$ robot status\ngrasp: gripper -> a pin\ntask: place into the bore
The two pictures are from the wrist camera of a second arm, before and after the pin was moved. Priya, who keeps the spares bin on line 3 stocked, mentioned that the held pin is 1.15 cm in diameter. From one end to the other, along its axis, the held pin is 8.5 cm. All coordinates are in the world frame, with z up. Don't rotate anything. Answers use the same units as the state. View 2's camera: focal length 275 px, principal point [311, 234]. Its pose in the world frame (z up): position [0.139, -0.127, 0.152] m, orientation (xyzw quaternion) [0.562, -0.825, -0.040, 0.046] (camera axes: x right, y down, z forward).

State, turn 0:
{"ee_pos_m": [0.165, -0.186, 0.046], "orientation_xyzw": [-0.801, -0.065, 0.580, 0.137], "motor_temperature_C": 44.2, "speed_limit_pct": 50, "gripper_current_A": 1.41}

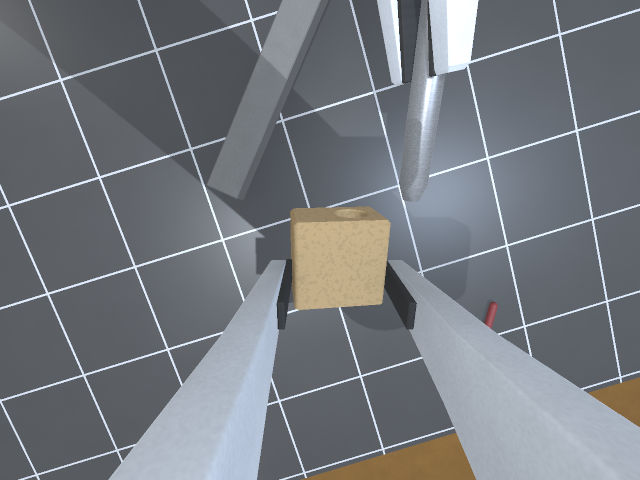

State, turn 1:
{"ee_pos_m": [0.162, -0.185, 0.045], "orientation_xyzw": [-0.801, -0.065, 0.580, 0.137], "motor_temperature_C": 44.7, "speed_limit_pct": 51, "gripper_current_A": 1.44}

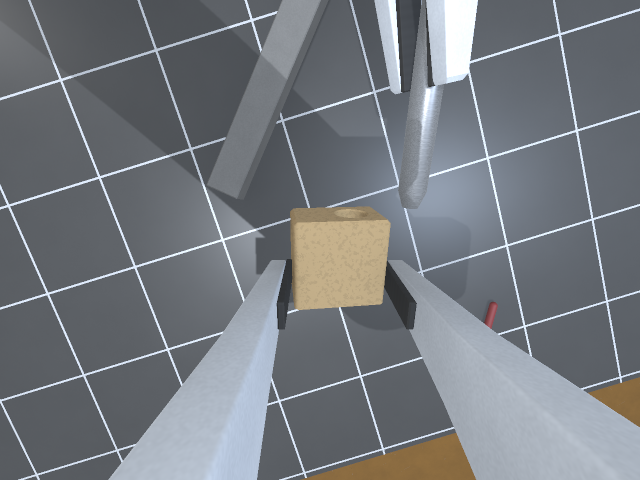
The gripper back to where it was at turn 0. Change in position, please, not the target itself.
[0.003, -0.001, 0.001]

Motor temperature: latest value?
44.7 C
